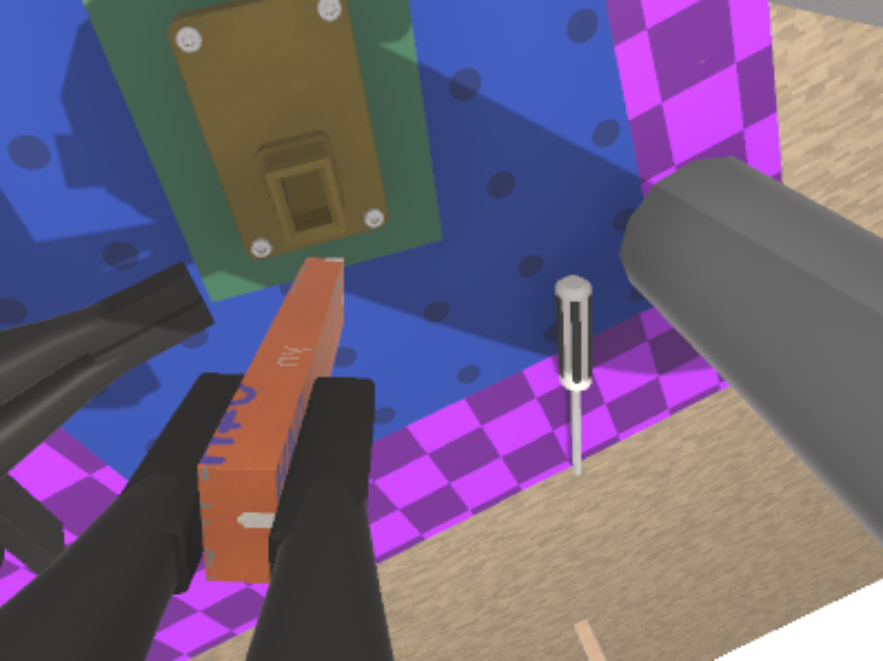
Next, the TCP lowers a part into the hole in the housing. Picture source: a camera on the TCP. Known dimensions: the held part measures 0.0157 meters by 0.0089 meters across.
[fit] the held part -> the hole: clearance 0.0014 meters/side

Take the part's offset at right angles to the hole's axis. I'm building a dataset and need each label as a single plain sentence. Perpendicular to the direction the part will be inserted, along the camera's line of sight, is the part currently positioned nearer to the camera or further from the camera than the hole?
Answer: It is positioned further from the camera.

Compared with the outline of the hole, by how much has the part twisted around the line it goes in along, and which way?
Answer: Clockwise, 12°.

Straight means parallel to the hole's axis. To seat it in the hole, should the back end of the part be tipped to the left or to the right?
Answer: right

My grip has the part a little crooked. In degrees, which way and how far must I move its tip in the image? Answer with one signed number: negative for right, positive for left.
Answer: 12°

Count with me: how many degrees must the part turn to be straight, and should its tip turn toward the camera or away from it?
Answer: 18 degrees, toward the camera.

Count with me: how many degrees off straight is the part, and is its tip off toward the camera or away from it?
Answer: 18 degrees, away from the camera.
